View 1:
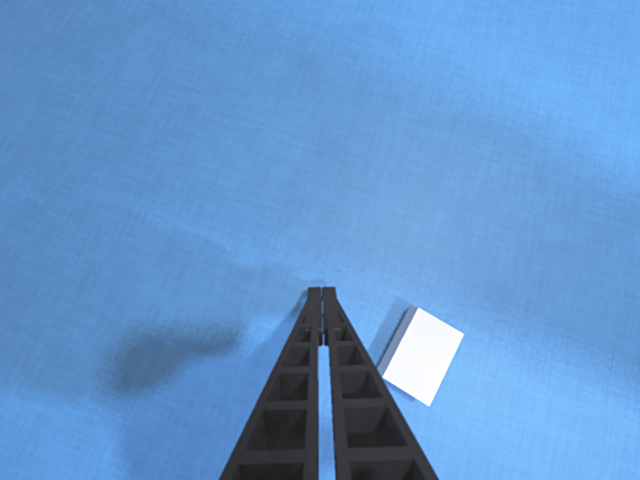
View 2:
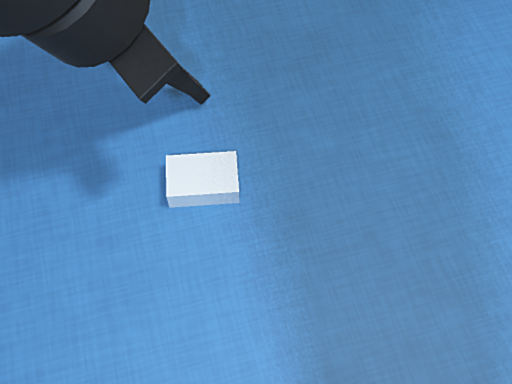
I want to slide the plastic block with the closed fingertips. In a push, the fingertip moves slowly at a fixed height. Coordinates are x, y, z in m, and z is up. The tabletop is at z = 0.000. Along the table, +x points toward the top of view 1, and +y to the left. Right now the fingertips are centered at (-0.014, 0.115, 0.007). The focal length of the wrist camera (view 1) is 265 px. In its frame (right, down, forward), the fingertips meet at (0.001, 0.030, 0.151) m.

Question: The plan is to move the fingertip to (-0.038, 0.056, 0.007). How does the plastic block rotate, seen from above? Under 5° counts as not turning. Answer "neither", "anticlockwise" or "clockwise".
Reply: clockwise

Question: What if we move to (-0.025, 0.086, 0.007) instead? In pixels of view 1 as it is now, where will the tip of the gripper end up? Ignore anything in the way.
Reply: (373, 313)

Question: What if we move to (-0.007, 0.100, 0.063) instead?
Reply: (364, 279)
